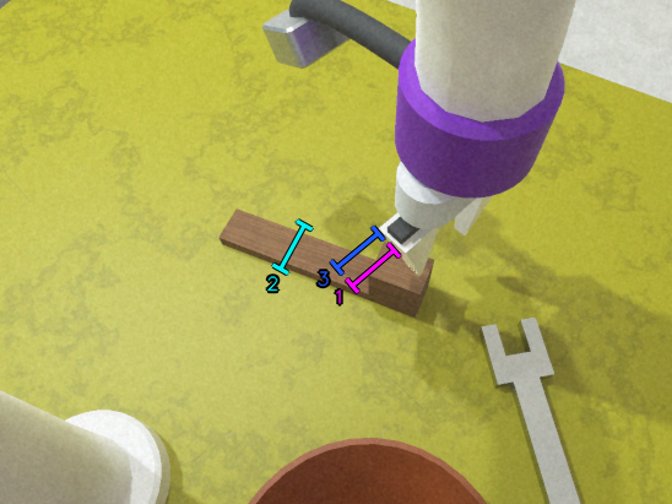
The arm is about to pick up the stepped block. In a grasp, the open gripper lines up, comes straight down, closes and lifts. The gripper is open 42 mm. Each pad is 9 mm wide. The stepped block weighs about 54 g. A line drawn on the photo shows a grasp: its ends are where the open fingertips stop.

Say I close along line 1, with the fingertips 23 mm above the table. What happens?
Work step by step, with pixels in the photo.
Open fingertips: (352, 285) and (393, 250)
Way in: clear.
The fingers overlap it by 21 mm from their tips.
They meet a corner or a slope.
That's too steep for friction to hold.
Answer: It slips out as the fingers close.
